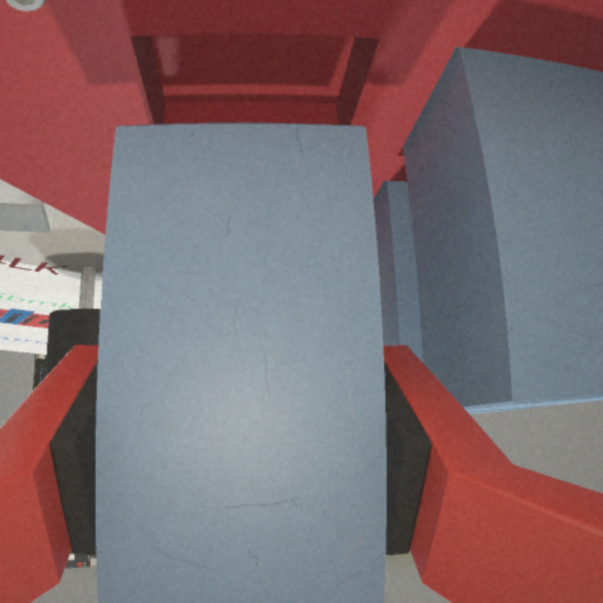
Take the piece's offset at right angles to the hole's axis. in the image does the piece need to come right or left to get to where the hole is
right
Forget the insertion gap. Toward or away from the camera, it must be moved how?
Toward the camera
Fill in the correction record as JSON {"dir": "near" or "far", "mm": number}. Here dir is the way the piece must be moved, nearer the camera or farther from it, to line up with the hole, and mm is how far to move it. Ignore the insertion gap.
{"dir": "near", "mm": 1.0}
